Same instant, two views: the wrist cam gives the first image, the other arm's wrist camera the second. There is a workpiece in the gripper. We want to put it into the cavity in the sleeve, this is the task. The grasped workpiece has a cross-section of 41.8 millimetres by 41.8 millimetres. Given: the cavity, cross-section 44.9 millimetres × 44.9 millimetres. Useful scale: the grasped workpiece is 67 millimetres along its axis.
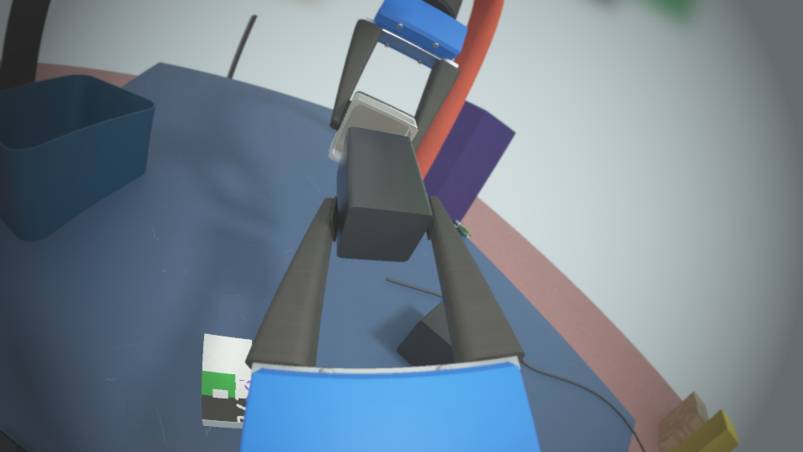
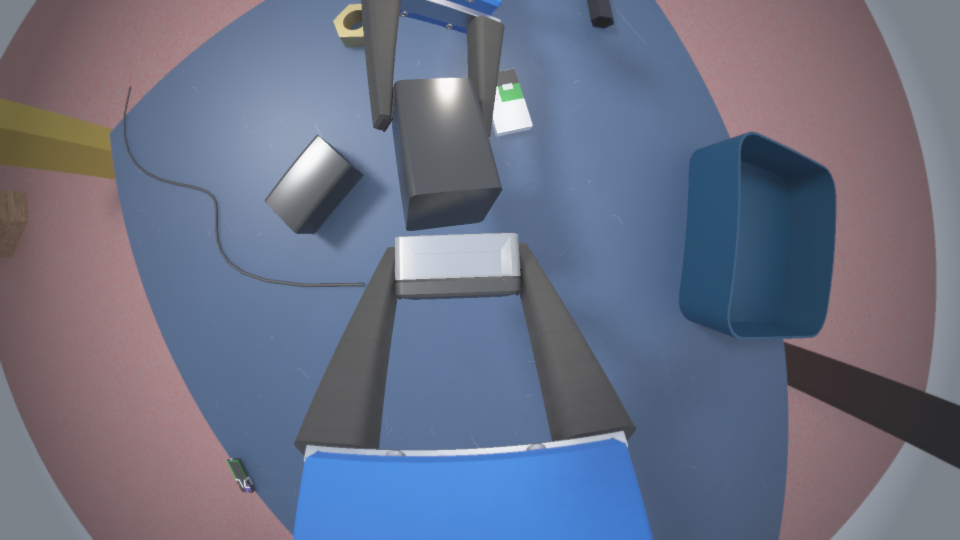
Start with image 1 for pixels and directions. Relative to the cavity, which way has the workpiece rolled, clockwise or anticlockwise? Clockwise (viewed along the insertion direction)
anticlockwise
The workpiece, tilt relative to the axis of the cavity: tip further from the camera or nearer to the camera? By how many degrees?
nearer, 10°
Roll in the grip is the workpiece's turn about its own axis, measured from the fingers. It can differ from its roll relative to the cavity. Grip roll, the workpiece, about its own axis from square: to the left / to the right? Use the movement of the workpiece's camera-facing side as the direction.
right
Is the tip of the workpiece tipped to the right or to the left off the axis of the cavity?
left
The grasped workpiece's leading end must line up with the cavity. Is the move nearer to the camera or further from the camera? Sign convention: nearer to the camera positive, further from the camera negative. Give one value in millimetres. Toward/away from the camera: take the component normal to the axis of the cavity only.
3.1
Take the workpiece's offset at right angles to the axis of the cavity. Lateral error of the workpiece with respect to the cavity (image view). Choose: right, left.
Right
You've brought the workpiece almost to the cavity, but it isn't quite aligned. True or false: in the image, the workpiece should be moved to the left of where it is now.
True
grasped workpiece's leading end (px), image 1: (372, 157)
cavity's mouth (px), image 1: (371, 142)
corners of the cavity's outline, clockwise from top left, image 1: (356, 102), (414, 129), (385, 178), (330, 156)
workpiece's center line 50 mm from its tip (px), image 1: (379, 213)
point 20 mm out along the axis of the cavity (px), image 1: (370, 155)
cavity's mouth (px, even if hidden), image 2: (456, 245)
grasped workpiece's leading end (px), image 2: (450, 210)
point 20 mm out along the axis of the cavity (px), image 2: (455, 203)
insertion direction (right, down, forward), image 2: [0.04, 0.99, -0.10]
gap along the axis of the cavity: 17.2 mm
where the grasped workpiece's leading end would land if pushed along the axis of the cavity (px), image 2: (451, 246)
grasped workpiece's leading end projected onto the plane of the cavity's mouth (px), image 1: (373, 146)
